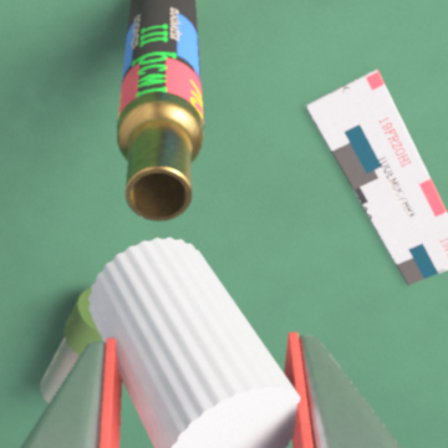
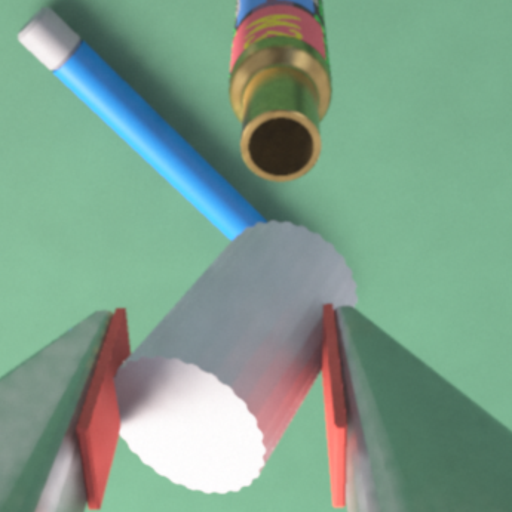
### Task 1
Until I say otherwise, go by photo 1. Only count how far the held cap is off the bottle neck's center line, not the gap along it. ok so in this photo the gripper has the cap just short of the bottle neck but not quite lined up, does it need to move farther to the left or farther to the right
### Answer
farther to the right
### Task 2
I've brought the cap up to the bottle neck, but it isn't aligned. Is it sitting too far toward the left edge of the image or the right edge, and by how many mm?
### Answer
The left edge, 1.3 mm
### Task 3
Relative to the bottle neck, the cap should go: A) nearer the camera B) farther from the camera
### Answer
B
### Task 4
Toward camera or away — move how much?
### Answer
4.3 mm away from the camera.
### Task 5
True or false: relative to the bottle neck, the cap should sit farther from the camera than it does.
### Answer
True
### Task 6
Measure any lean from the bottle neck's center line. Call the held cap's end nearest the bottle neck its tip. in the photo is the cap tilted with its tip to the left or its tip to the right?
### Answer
left
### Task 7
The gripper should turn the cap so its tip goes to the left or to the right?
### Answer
So the tip goes to the right.
